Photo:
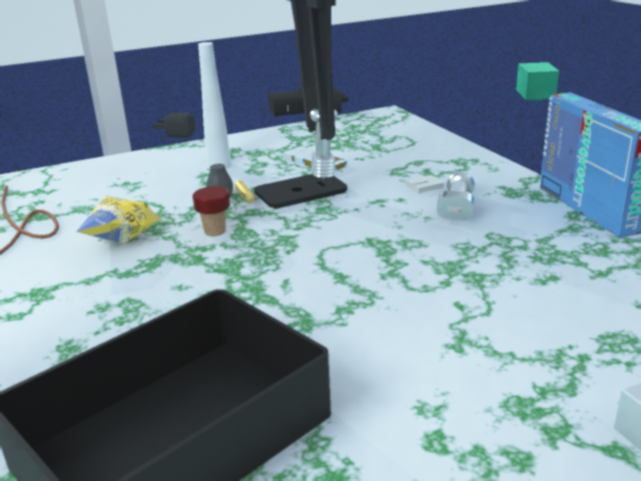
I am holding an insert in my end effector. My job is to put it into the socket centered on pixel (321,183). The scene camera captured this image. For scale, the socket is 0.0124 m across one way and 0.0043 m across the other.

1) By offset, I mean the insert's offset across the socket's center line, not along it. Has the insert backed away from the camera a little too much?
No

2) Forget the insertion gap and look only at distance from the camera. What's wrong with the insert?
Too close to the camera.

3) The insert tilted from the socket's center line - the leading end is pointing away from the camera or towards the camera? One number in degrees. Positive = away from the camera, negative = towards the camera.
-1.1

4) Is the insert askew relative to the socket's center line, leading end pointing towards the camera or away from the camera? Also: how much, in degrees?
towards, 1.1°

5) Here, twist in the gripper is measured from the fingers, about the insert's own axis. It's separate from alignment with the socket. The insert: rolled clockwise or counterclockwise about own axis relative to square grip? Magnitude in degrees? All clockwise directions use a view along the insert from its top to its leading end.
Unclear from this view: somewhere between 50.0° clockwise and 13.0° clockwise. A closer look or another angle would help.

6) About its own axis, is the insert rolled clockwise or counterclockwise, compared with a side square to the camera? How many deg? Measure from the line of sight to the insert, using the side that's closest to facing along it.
Hard to tell from this view: probably between 0.0° and 37.0° counterclockwise. A closer look or another angle would help.

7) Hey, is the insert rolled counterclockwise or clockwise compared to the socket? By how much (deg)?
Unclear from this view: probably between 33.0° clockwise and 4.0° counterclockwise. A closer look or another angle would help.

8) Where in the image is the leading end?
x=322, y=177

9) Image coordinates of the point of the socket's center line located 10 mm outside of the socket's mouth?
x=320, y=173

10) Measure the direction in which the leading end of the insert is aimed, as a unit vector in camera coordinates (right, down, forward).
[-0.01, 0.90, 0.44]

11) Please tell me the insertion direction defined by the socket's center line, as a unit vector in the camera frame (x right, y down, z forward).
[0.04, 0.89, 0.46]

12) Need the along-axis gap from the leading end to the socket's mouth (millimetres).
10.8 mm

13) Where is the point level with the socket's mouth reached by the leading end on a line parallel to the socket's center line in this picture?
x=323, y=189

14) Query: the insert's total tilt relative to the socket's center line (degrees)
3.3°
